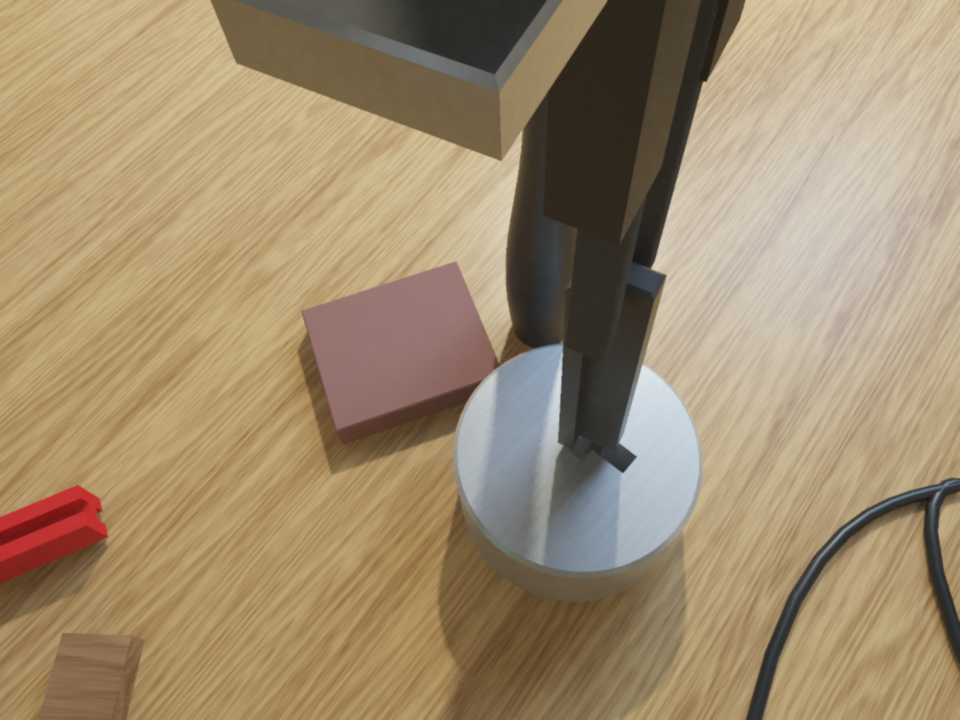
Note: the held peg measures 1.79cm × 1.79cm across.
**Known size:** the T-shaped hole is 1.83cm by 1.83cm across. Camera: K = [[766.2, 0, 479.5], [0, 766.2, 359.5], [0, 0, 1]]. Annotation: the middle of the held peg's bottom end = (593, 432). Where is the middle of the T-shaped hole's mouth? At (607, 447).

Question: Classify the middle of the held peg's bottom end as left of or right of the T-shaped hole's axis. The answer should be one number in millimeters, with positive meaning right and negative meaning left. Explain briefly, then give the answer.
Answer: Bottom at (593, 432), T-shaped hole at (607, 447)
Gap along the axis ≈ 3.4 mm
Pushed straight in, it lands at (593, 436)
Its miss has a component of 17.1 px left
Scale that way ≈ 3.07 px/mm
Offset = 17.1 / 3.07 = 5.6 mm
Answer: -5.6
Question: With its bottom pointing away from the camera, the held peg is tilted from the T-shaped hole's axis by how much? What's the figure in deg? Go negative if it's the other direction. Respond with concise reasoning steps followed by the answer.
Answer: If it were straight, the held peg would be seen about 23° from end-on
It's seen about 21° from end-on
Its rear end leans 23 - 21 = 2° towards the camera, so its bottom points away from the camera
Answer: 2
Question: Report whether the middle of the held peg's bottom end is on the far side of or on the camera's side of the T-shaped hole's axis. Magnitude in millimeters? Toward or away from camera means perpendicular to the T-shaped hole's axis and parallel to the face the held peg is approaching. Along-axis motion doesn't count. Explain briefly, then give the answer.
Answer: Bottom at (593, 432), T-shaped hole at (607, 447)
Gap along the axis ≈ 3.4 mm
Pushed straight in, it lands at (593, 436)
Its miss has a component of 7.7 px away from the camera
Scale that way ≈ 2.81 px/mm
Offset = 7.7 / 2.81 = 2.7 mm
Answer: Far side, 2.7 mm
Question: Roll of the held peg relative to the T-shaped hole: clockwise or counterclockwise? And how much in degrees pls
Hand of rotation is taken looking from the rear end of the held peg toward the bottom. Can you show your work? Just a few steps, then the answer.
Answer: Across its bottom, its midline runs from (572, 422) to (615, 442)
Matched to the T-shaped hole, that would run from (575, 418) to (612, 446)
So it's rolled about 14° counterclockwise
Answer: Counterclockwise, 14°
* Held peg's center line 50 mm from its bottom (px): (605, 367)
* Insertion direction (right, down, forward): [0.05, 0.46, 0.89]
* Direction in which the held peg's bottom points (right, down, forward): [0.07, 0.44, 0.90]
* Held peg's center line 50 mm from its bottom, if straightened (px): (609, 362)
